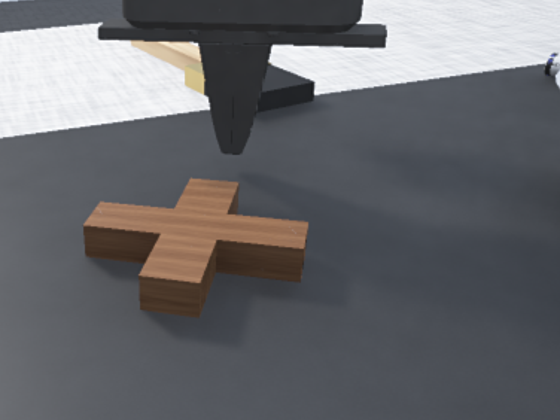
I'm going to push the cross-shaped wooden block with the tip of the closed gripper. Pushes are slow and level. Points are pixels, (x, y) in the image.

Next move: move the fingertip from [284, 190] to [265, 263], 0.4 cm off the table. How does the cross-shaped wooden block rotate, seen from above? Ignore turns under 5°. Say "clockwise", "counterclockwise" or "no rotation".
clockwise
